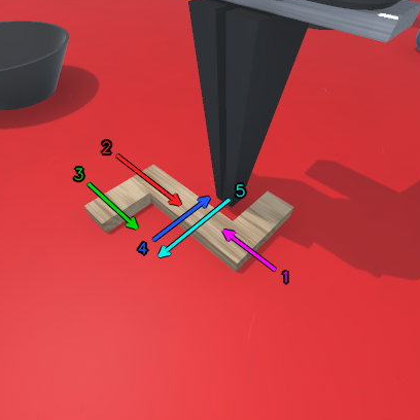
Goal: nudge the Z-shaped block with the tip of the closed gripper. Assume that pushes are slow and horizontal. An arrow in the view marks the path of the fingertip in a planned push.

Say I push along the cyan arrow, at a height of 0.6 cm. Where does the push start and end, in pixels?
From [228, 200] to [160, 255]

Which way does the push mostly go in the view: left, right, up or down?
left

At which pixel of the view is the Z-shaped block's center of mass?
[189, 211]

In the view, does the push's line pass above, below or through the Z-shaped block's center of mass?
Below it

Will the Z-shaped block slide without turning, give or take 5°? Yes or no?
No
